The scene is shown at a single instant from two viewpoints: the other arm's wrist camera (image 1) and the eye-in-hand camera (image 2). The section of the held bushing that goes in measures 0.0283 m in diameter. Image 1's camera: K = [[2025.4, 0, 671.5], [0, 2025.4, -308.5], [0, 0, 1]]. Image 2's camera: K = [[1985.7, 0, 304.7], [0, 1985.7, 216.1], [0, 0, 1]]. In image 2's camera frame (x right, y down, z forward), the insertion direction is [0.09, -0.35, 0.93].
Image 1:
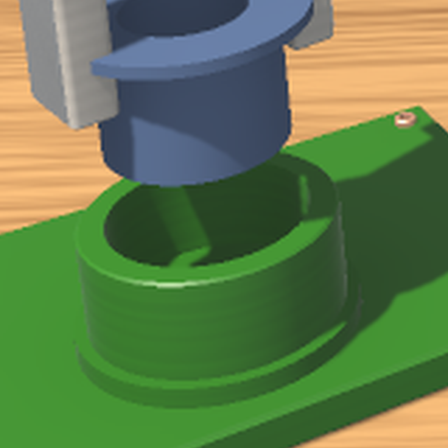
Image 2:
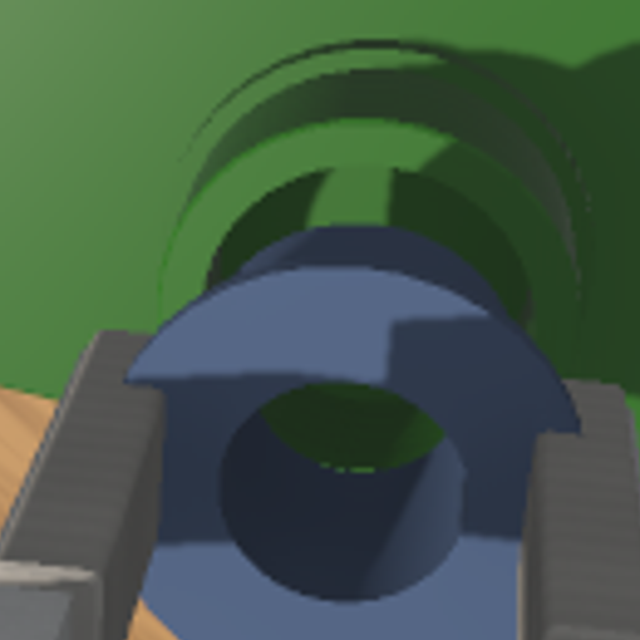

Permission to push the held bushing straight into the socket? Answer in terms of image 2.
Yes. It's lined up and straight, so push it straight in.
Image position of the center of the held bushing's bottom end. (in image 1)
(197, 137)
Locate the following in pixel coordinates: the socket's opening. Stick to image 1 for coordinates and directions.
(208, 211)
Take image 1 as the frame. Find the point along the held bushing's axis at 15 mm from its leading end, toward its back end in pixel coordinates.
(187, 48)
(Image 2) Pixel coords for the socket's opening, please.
(366, 322)
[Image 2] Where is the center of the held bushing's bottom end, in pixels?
(359, 373)
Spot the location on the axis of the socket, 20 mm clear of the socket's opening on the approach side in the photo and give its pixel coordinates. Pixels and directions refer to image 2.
(352, 418)
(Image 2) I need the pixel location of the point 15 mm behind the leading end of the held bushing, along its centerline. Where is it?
(347, 454)
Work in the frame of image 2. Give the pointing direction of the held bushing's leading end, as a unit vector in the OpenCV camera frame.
[0.09, -0.36, 0.93]
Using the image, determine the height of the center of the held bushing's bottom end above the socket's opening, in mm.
12.4 mm
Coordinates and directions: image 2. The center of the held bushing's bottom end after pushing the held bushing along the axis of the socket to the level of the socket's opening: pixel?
(367, 316)
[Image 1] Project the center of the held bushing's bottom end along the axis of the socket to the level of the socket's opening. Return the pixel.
(206, 209)
